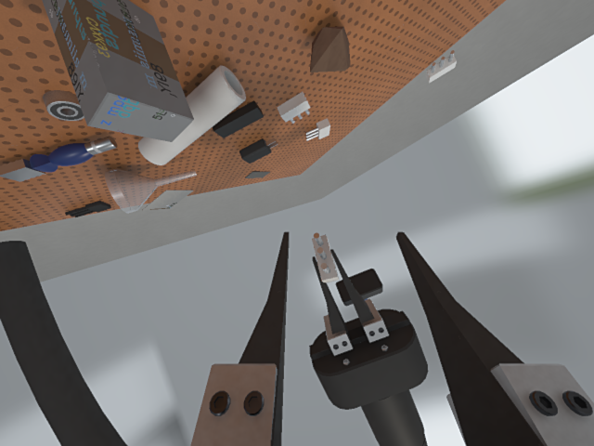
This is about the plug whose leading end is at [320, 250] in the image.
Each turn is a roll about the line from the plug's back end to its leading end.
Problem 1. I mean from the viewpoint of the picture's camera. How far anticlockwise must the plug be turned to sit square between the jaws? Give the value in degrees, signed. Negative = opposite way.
8

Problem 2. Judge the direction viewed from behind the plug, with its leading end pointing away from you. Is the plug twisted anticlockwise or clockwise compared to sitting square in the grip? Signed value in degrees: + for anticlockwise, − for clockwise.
8

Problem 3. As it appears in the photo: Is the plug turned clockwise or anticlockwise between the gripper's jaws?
Clockwise

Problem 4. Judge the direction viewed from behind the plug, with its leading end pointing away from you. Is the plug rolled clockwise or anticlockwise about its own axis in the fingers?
Anticlockwise
